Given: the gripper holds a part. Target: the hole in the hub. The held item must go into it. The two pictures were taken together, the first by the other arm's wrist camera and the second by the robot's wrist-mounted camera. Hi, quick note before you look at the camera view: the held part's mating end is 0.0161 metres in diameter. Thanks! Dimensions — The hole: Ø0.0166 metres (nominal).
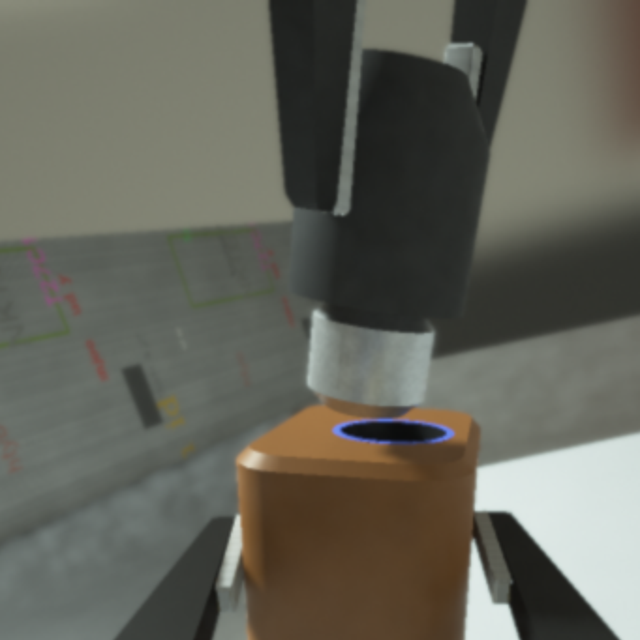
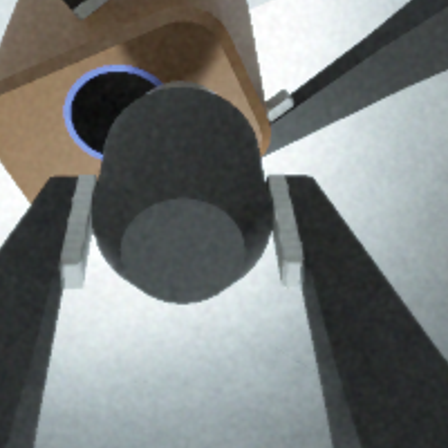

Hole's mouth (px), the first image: (393, 431)
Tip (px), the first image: (364, 407)
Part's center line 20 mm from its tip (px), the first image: (382, 252)
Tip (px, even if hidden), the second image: (181, 123)
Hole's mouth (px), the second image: (120, 116)
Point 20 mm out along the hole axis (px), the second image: (113, 184)
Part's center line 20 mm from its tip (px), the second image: (182, 179)
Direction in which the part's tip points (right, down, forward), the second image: [-0.05, -0.50, 0.87]
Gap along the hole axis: 5 mm
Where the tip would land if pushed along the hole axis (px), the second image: (181, 108)
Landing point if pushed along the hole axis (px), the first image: (364, 443)

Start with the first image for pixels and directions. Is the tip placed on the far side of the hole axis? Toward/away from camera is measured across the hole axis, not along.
No

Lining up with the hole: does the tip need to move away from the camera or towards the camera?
Away

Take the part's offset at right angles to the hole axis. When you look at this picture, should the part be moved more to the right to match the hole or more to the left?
right

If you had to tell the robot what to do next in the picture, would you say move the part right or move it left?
I'd say move it right.

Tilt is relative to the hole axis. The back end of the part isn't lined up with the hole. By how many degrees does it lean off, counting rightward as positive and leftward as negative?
+6°

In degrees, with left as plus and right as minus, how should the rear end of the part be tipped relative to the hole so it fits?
+6°

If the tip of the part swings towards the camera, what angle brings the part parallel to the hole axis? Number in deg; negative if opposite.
4

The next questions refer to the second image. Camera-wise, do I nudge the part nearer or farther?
farther

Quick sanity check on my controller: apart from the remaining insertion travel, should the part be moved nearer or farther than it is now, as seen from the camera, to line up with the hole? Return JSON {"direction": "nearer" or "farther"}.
{"direction": "farther"}
